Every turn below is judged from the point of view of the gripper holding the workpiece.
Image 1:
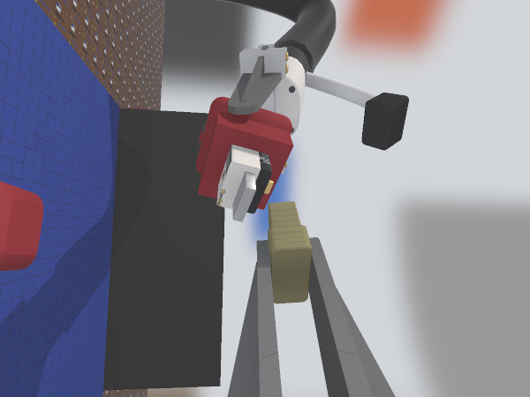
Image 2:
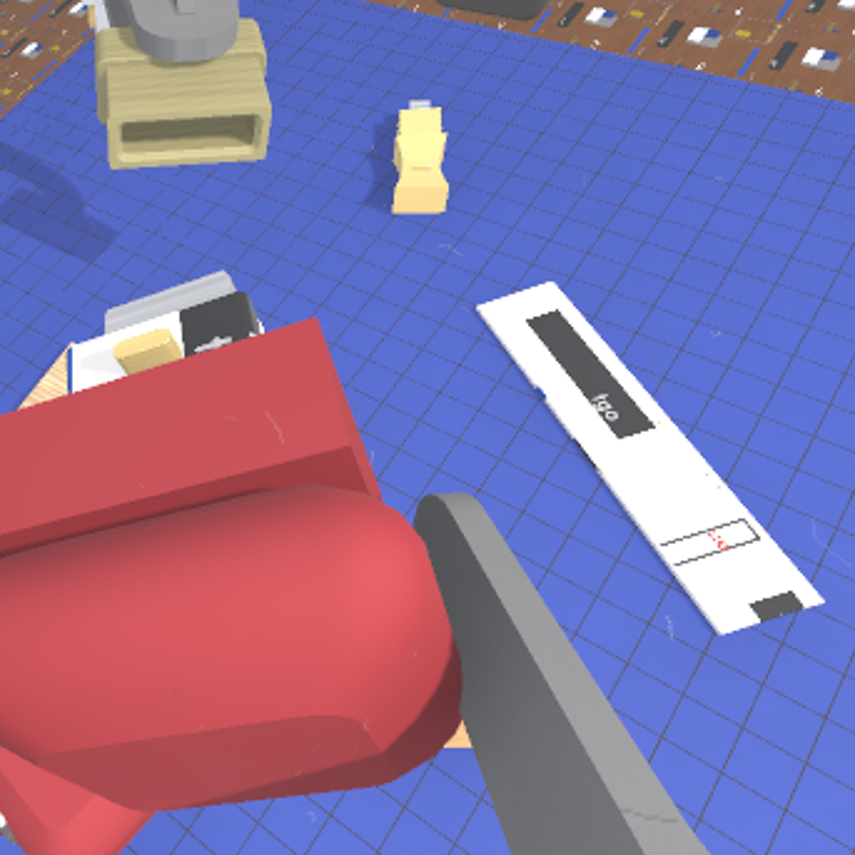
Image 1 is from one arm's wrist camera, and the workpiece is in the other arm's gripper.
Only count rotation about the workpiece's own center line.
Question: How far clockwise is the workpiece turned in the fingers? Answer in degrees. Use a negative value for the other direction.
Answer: -22
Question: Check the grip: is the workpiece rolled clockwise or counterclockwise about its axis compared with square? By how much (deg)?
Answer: counterclockwise, 22°
